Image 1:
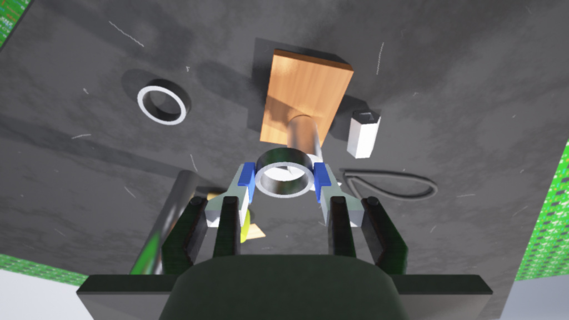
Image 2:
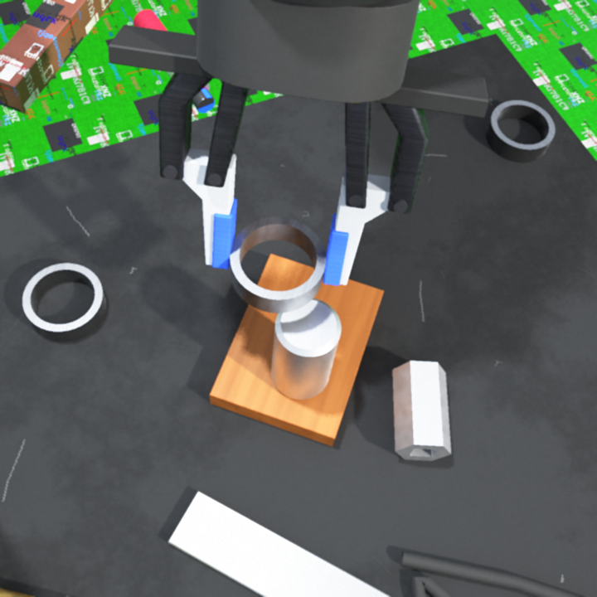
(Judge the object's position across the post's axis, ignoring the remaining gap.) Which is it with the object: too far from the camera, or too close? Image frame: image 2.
Too far from the camera, 14.6 mm.
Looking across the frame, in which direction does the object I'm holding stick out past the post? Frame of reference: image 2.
To the left.
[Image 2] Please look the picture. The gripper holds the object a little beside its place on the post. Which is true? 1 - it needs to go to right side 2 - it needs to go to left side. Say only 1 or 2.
1
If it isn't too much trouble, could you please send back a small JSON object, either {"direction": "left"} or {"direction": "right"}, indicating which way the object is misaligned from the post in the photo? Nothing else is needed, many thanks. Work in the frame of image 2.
{"direction": "left"}
